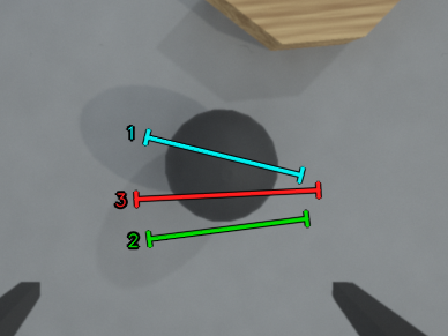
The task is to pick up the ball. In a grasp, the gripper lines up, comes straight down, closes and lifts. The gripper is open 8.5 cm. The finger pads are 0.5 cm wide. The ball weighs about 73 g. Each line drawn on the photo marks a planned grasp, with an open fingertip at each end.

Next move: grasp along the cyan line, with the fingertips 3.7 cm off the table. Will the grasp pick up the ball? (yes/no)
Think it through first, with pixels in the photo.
Open fingertips: (147, 137) and (301, 175)
Way in: clear.
The fingers overlap it by 2.5 cm from their tips.
Width at the pads: 5.8 cm
Once gripped, the pads press on it about 15° from head-on.
Weight: about 73 g
Center of mass: (220, 165), 0.6 cm horizontally from the middle of where it's gripped
The pads can hold that.
Answer: yes
